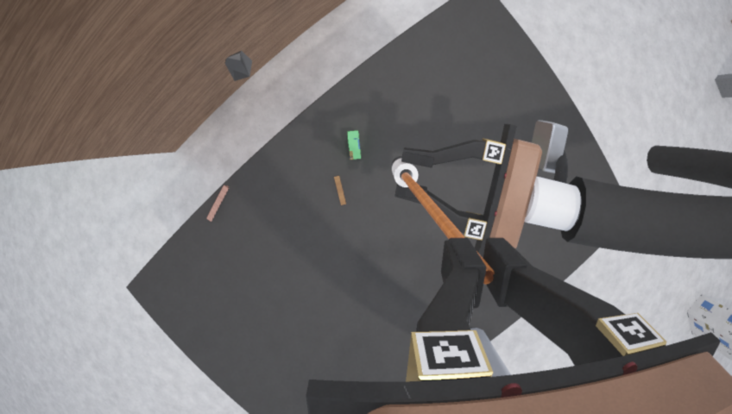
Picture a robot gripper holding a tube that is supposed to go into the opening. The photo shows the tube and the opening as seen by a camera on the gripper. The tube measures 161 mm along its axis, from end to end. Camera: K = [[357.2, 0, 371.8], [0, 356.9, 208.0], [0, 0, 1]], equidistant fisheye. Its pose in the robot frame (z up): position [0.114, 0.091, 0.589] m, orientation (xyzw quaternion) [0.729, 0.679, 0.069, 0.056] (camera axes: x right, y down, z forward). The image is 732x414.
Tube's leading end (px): (405, 176)
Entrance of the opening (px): (406, 175)
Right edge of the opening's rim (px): (413, 175)
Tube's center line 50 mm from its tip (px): (420, 195)
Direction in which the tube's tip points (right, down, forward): [-0.12, -0.33, 0.93]
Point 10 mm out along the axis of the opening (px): (407, 177)

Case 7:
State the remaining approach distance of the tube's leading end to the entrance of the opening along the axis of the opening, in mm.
Hard to tell when looking along the axis: roughly 0 to 17 mm. A side view would help.

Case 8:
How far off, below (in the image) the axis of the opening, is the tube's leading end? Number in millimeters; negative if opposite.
-1.0

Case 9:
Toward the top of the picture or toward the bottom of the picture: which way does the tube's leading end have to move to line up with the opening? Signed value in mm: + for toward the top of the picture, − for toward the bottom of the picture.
-1.0

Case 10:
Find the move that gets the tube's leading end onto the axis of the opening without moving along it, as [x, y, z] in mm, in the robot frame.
[1.1, 1.5, -0.1]

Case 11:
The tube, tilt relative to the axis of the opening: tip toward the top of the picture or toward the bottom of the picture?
Up

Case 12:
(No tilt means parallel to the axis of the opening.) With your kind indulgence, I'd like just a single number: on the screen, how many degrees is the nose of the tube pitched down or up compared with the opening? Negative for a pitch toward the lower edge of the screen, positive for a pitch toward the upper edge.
+3°

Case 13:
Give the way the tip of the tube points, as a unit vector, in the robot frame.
[-0.17, -0.09, -0.98]

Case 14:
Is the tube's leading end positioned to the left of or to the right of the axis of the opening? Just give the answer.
Left

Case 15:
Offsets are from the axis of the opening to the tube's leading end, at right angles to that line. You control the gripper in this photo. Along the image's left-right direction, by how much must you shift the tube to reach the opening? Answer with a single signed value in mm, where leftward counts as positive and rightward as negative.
-1.6 mm

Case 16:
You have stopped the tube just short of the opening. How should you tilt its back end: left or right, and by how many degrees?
Left, 6°

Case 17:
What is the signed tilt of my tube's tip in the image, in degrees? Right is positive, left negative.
-6°

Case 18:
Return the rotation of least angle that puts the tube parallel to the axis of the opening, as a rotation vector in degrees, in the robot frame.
[6, -3, -1]

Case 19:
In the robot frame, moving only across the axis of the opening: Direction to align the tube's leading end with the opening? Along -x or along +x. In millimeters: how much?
+x, 1.1 mm
